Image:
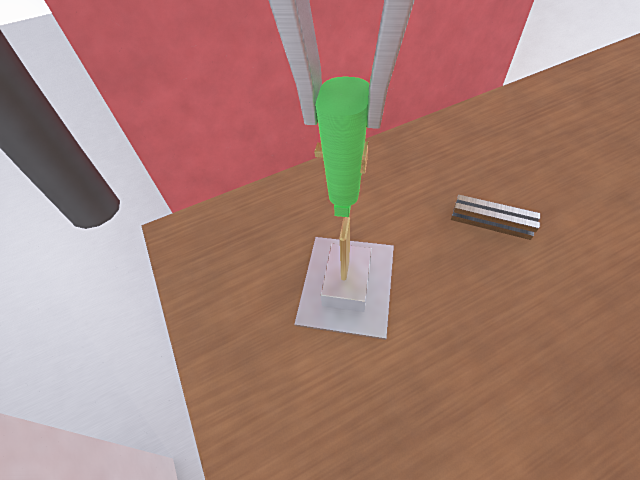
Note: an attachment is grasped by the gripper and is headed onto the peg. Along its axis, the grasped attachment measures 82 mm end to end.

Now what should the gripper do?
It's lined up and straight, so push it straight on.
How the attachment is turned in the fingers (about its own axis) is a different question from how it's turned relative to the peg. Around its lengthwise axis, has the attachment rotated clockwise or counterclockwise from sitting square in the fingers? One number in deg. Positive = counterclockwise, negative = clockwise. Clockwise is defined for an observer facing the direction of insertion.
0
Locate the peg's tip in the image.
(344, 226)
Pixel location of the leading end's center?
(344, 201)
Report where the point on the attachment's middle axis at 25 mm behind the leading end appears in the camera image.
(344, 174)
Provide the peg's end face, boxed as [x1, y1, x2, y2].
[340, 215, 348, 238]
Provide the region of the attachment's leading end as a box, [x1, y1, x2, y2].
[334, 185, 354, 217]
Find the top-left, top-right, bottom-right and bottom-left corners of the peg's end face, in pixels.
(345, 215), (348, 216), (344, 238), (340, 238)
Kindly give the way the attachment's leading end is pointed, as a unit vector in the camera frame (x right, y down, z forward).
[0.06, 0.60, 0.80]
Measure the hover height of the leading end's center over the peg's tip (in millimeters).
29.1
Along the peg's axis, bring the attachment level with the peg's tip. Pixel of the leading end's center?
(345, 226)
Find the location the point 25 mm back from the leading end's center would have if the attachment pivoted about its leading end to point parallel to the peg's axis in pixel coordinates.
(344, 174)
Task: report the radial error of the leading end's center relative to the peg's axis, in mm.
0.2
